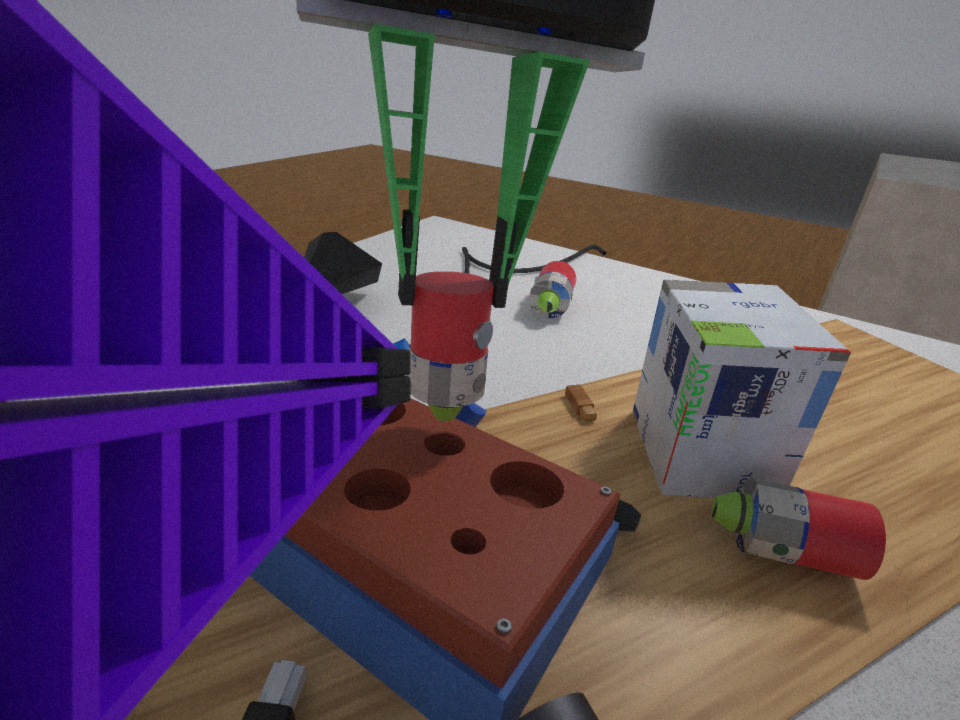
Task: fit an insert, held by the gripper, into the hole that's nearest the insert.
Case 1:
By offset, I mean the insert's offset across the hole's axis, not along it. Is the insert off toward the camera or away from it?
away
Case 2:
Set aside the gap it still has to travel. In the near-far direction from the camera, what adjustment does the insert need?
Move it nearer the camera.
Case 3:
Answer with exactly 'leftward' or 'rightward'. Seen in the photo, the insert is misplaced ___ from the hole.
leftward
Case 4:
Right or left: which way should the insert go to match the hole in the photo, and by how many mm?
Right, 1.0 mm
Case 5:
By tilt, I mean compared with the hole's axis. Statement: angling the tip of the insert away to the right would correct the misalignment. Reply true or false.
false
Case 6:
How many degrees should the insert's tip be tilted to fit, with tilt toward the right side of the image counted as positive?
-2°
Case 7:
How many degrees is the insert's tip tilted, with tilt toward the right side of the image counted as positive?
2°
